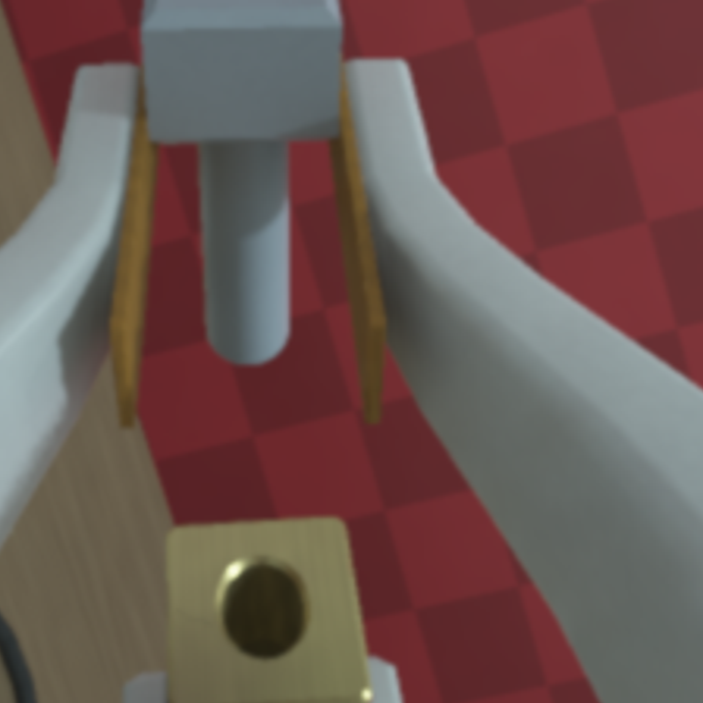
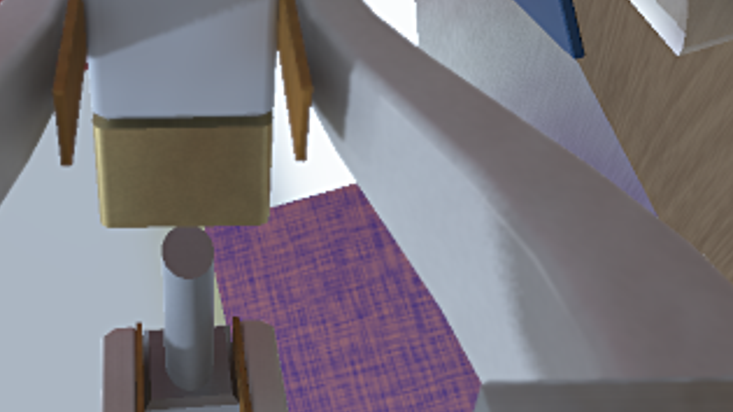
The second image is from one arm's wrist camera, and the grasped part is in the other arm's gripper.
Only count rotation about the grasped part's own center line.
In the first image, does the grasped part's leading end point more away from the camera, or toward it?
Away
